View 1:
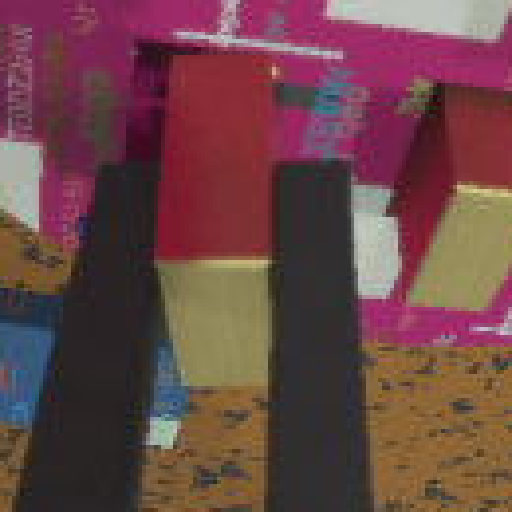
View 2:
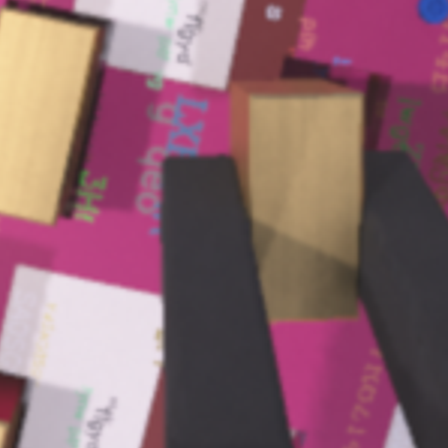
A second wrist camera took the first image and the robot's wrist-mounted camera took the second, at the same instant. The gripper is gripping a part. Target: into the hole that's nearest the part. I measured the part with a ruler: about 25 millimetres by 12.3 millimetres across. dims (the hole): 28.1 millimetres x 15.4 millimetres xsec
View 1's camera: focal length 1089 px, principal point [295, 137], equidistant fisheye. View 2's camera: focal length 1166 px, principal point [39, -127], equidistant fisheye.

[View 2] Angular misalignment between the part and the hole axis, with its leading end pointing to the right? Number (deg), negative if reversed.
1
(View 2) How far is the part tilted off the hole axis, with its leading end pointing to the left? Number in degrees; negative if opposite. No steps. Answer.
-1
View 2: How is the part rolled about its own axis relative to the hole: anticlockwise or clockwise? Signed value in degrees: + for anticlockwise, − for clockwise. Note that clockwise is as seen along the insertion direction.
12
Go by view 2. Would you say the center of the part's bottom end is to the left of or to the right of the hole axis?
Left
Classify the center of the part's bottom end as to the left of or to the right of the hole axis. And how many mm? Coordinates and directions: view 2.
Left, 6.0 mm
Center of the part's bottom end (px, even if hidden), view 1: [228, 121]
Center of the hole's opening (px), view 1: [184, 123]
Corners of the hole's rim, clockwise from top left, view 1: [136, 38], [257, 55], [226, 197], [120, 184]
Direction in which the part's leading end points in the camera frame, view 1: [-0.02, -0.72, 0.70]
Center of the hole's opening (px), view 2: [317, 166]
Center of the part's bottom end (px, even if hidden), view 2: [274, 171]
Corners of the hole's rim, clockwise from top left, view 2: [284, 54], [392, 75], [348, 275], [239, 255]
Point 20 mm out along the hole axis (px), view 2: [342, 184]
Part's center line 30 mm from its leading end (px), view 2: [301, 205]
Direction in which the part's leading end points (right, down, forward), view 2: [0.10, 0.13, 0.99]
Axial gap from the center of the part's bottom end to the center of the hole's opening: 0.3 mm
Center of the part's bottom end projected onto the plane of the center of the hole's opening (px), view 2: [273, 171]
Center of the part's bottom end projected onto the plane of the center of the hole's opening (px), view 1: [228, 119]
